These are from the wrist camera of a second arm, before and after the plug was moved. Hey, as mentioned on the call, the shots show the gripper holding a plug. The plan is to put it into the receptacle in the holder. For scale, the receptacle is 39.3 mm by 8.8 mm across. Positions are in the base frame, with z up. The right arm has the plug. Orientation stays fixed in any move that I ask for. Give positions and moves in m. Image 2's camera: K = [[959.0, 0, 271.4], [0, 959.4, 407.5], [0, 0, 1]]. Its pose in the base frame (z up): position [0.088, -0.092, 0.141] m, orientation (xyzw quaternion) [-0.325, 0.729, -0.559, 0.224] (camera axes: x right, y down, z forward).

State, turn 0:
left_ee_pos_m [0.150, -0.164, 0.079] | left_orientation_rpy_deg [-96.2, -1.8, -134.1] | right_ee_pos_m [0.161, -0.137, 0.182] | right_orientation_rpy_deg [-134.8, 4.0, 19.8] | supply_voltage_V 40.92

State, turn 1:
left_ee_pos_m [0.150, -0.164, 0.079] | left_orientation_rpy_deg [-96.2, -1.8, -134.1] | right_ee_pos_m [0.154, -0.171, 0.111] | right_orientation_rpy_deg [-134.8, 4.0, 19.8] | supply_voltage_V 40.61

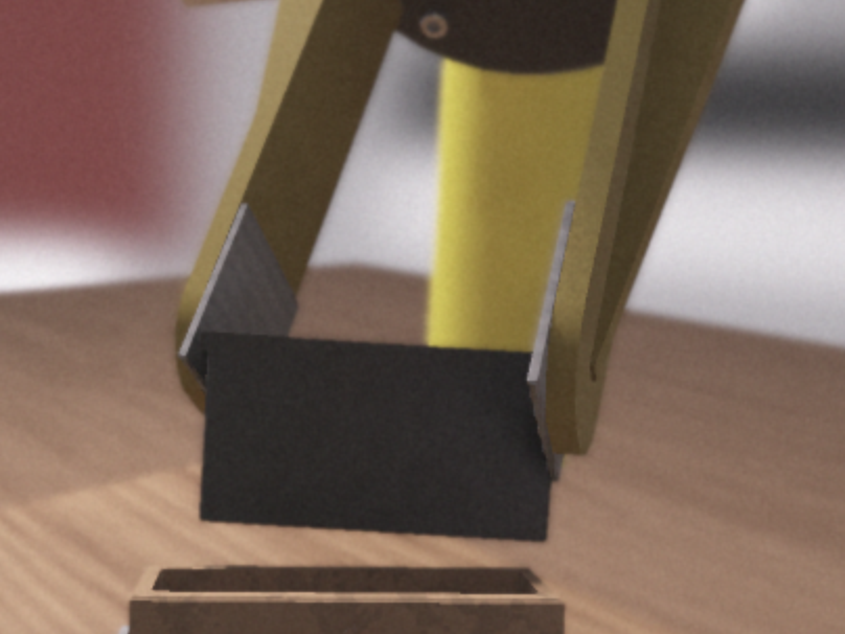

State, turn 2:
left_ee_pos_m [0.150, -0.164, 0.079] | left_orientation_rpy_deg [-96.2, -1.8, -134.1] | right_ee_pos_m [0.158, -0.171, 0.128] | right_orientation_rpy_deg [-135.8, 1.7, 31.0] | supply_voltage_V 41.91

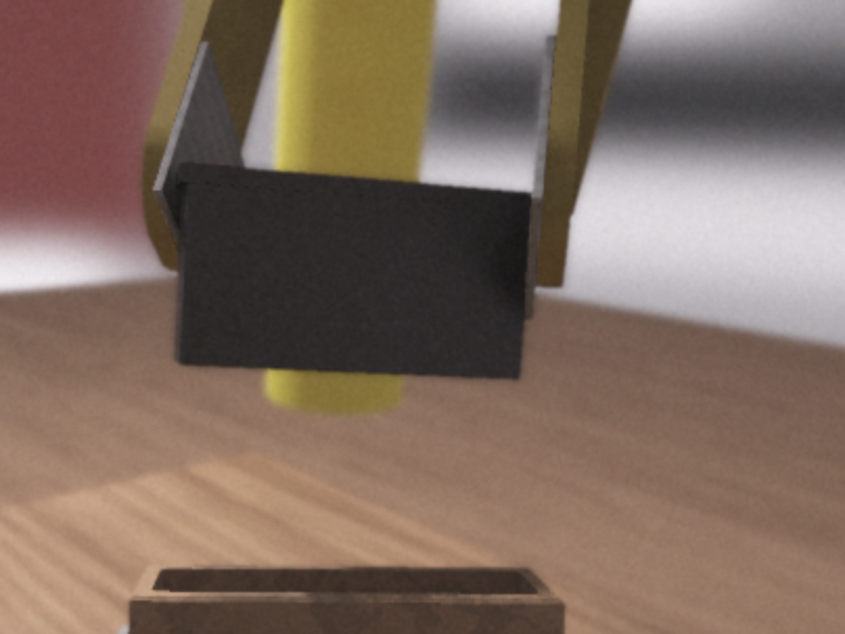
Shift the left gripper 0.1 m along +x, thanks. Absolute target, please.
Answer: [0.250, -0.164, 0.079]
